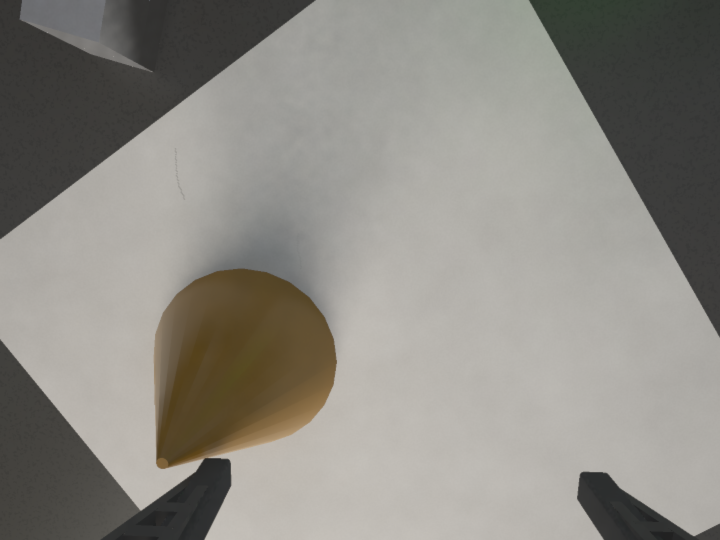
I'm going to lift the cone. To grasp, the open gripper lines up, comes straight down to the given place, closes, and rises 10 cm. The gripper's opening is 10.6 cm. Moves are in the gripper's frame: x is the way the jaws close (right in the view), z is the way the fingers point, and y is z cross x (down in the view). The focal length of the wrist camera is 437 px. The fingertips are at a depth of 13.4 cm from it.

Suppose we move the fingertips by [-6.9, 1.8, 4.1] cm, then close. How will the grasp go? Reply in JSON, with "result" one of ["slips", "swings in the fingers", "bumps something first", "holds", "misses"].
{"result": "slips"}

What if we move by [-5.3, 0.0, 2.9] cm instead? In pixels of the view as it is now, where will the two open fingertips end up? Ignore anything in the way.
[117, 419] and [396, 428]
